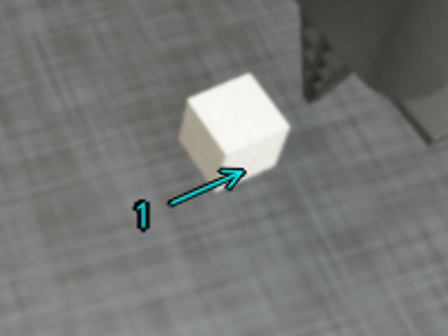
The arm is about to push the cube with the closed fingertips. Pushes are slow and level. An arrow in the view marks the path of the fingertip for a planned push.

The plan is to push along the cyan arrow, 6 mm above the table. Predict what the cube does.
It slides, and turns counterclockwise by about 25° (seen from above).
